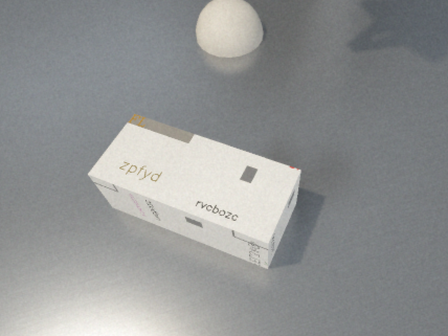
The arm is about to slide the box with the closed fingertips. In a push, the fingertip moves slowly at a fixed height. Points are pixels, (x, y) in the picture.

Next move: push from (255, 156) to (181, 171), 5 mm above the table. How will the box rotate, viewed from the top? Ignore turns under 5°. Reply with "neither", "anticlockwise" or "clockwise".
anticlockwise
